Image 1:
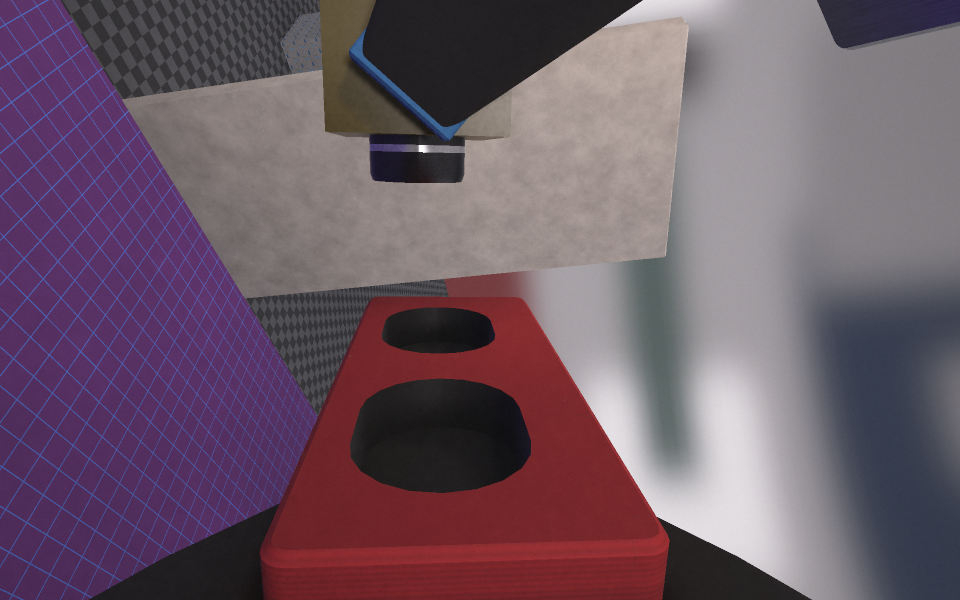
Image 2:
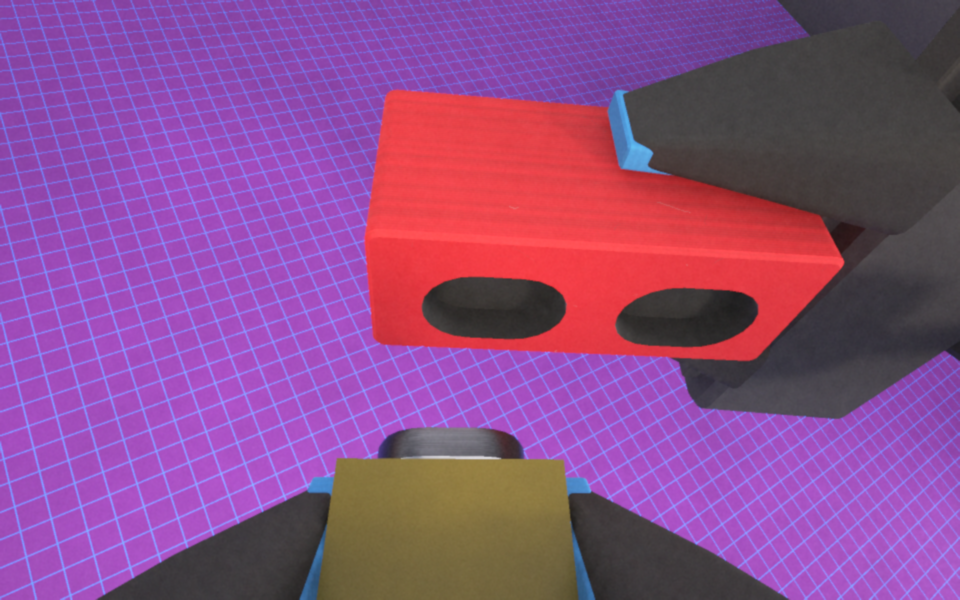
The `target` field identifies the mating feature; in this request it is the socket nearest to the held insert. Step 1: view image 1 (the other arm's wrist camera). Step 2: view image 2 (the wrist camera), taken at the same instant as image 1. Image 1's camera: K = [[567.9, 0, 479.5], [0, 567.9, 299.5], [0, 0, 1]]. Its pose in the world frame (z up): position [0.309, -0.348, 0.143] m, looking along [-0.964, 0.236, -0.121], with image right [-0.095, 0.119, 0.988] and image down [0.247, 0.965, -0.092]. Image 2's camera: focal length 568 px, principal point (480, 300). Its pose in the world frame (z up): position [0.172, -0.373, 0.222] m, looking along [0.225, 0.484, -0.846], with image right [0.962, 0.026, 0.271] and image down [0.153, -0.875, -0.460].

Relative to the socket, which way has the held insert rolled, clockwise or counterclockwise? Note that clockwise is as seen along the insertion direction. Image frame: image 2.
counterclockwise

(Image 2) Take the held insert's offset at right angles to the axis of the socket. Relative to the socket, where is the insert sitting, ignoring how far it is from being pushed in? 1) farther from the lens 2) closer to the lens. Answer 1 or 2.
1

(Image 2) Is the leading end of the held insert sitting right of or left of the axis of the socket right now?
left

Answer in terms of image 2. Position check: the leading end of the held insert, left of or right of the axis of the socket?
left

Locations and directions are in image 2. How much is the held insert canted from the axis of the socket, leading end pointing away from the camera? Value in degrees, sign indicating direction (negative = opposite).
0
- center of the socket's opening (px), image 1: (438, 327)
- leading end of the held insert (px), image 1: (417, 179)
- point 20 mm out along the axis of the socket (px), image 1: (439, 227)
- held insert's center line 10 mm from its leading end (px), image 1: (416, 127)
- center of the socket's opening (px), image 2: (494, 310)
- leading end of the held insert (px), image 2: (451, 446)
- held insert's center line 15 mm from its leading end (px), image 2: (450, 531)
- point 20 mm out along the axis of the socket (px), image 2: (497, 396)
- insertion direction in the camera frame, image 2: [-0.01, -0.80, 0.60]
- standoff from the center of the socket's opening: 0.0284 m
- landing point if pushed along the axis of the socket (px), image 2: (453, 320)
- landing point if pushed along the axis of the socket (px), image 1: (417, 315)
